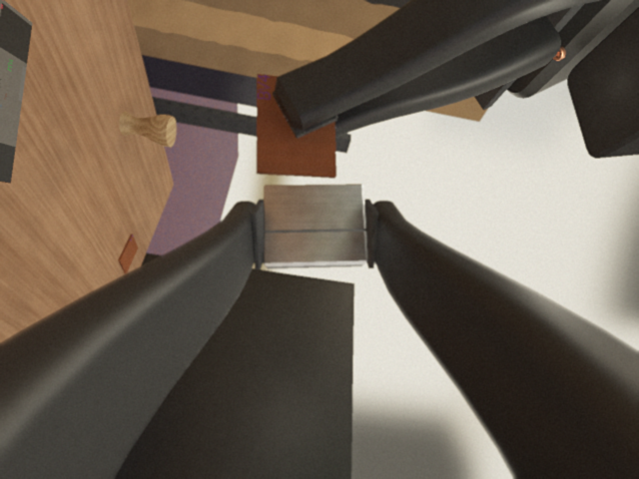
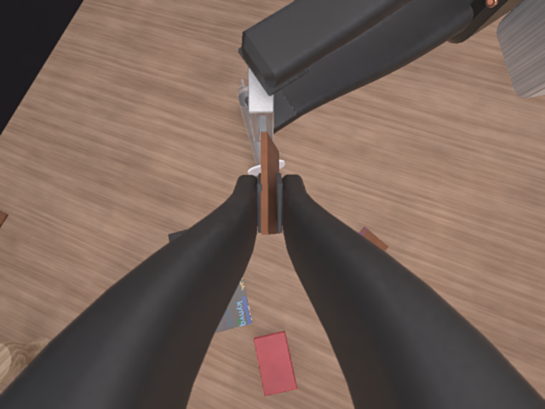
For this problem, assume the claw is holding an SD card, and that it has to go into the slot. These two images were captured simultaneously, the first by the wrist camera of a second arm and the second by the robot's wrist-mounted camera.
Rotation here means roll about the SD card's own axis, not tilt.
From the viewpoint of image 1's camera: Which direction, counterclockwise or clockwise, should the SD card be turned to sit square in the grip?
counterclockwise

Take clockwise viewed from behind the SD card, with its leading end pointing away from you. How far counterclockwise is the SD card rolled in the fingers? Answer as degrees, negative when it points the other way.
10
